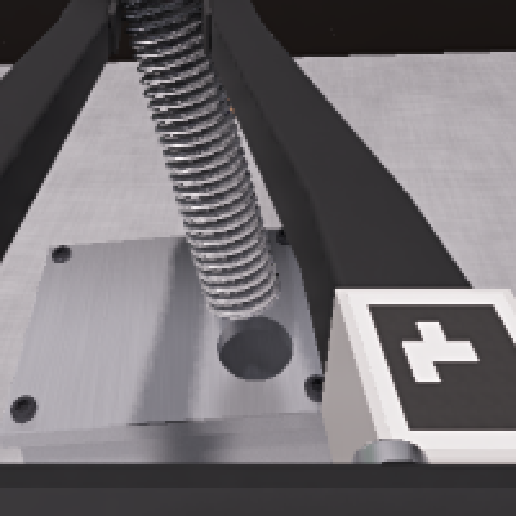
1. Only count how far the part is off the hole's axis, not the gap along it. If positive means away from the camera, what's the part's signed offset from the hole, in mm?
-1.5 mm
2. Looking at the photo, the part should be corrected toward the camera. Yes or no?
No
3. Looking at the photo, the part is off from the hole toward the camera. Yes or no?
Yes
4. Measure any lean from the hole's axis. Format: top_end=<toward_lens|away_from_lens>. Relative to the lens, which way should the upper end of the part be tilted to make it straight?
top_end=toward_lens
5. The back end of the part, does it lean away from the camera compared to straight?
Yes
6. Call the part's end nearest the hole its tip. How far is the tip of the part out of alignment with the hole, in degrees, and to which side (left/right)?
9.5 degrees, right
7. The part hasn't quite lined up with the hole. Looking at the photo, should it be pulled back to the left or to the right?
It should be pulled back to the right.
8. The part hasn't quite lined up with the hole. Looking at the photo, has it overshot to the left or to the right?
It has overshot to the left.
